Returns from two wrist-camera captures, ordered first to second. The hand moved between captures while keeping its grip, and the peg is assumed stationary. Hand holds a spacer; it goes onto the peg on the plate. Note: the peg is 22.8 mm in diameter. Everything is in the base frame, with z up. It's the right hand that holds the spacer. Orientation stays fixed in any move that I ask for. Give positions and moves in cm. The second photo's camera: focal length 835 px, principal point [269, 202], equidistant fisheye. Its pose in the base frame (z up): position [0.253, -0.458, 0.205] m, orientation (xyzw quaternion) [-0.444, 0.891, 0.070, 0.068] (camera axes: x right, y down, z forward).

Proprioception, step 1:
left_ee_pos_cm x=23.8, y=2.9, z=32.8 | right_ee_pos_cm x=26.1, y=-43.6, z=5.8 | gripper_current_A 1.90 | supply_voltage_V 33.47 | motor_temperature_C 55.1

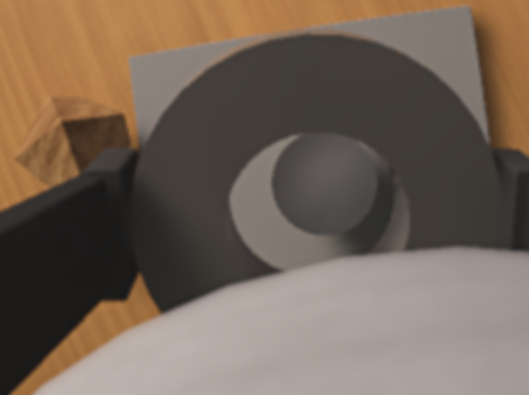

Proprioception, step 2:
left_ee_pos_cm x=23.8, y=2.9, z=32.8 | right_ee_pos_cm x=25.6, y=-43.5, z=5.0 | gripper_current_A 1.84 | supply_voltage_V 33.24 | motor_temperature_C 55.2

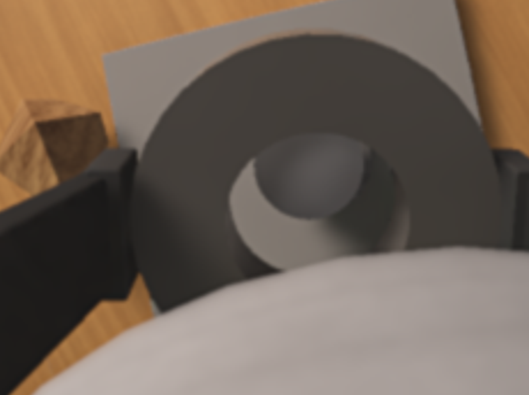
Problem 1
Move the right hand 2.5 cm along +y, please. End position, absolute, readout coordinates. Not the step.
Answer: x=25.6, y=-41.0, z=5.0

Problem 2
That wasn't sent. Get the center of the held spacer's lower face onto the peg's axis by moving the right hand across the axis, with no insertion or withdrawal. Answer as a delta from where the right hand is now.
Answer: x=0.6, y=-0.2, z=0.0
